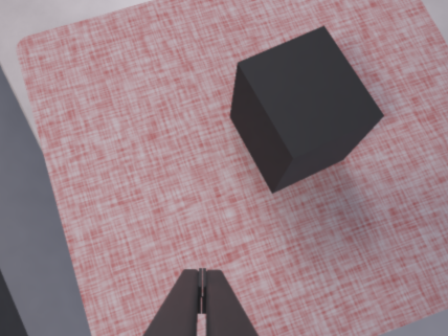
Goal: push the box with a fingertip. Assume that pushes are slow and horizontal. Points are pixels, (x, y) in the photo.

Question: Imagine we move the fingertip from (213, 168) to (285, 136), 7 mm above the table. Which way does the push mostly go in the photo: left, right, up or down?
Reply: right

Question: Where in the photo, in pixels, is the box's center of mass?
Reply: (296, 116)

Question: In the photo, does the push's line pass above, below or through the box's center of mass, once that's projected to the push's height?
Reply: Through it

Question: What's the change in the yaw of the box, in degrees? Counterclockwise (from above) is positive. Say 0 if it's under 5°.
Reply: 0
